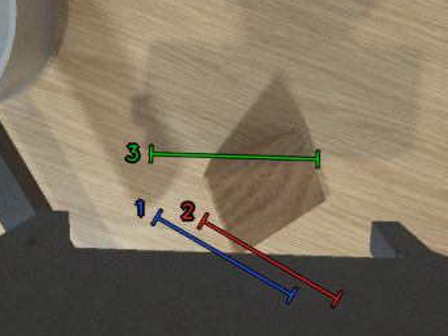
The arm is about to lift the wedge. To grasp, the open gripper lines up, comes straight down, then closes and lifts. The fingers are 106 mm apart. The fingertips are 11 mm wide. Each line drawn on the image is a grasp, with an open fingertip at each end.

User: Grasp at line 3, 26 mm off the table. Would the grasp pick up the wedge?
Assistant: No.
